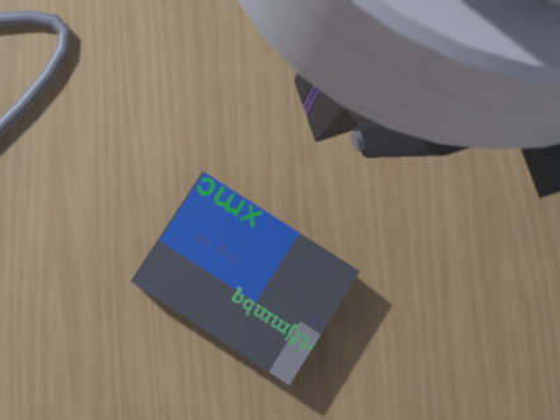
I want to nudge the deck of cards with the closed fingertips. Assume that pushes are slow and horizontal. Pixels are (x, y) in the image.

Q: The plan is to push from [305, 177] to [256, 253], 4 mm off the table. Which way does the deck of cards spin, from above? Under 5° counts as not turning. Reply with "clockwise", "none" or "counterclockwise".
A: none

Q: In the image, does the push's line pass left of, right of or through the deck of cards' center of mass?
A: Through it

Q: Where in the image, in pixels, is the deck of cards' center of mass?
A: [244, 277]

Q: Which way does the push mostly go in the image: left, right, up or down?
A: down
